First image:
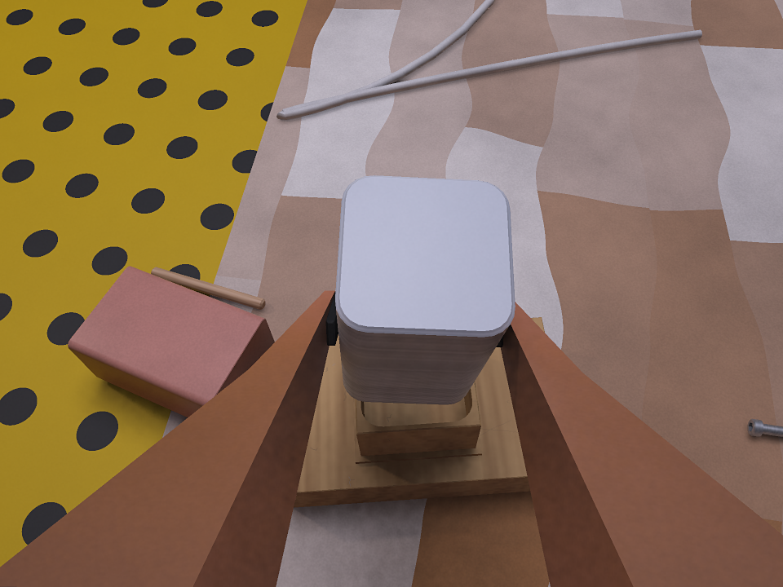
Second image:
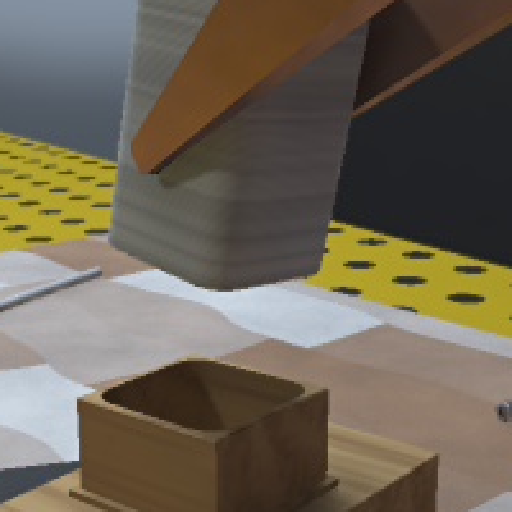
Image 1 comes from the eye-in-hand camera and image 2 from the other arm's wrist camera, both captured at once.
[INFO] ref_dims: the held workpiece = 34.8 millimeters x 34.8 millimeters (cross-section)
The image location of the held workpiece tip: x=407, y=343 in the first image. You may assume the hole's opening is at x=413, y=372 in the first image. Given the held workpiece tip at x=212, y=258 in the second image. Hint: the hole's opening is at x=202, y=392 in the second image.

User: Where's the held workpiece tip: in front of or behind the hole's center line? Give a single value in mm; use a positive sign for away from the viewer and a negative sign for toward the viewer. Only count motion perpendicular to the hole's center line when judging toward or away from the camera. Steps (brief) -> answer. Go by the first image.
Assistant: The first image: tip at x=407, y=343, hole at x=413, y=372
The second image: tip at x=212, y=258, hole at x=202, y=392
Let g be the gap along the axis, d the offset away from the first image's camera, and s the offset to the right in the first image
s ≈ -2.1 mm
In the first image it looks 8.2 mm out along the axis: 0.42 g + 0.91 d + 0.01 s = 8.2
In the second image it looks 27.3 mm out along the axis: 0.94 g + 0.24 d + 0.25 s = 27.3
Solving: g = 30.9 mm, d = -5.2 mm
So: -5.2

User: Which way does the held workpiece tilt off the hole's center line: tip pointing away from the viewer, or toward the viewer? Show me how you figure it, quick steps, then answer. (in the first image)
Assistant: Tip at x=407, y=343
50 mm back along its center line: x=422, y=267
If it were straight, that would be at x=405, y=235
The difference has a component of 30.2 px toward the viewer
At about 3.83 px/mm, that's 30.2 / 3.83 = 7.9 mm
Its rear end leans asin(7.9 / 50) = 9° that way, so its tip points away from the viewer
So: Away

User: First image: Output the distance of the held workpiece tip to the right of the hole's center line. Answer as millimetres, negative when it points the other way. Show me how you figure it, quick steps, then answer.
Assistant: Tip at x=407, y=343, hole at x=413, y=372
Gap along the axis ≈ 31.1 mm
Pushed straight in, it lands at x=407, y=387
Its miss has a component of 6.3 px to the left
Scale that way ≈ 3.09 px/mm
Offset = 6.3 / 3.09 = 2.0 mm
So: -2.0

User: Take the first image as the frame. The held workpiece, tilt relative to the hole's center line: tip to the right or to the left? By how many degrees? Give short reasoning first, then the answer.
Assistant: Tip at x=407, y=343
50 mm back along its center line: x=422, y=267
If it were straight, that would be at x=405, y=235
The difference has a component of 17.1 px to the right
At about 4.71 px/mm, that's 17.1 / 4.71 = 3.6 mm
Its rear end leans asin(3.6 / 50) = 4° that way, so its tip points to the left
So: 4 degrees left

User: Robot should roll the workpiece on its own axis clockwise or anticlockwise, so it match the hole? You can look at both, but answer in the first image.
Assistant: anticlockwise

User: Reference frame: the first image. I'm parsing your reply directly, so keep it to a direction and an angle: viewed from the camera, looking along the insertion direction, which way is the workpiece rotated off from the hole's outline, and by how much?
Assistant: clockwise 5°

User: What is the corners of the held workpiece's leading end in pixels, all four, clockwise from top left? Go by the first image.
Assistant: x=351, y=286, x=464, y=291, x=466, y=403, x=345, y=398

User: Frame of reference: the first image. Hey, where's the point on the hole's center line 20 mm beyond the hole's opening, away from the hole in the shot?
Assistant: x=414, y=344

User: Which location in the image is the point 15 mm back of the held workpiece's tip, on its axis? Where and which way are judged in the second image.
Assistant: x=224, y=187

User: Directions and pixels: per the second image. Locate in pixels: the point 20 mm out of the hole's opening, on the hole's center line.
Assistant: x=201, y=303

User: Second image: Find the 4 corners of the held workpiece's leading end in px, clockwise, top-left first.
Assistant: x=99, y=242, x=212, y=228, x=326, y=274, x=213, y=294

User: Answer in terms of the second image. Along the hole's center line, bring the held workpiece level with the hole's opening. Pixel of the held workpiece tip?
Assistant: x=214, y=400
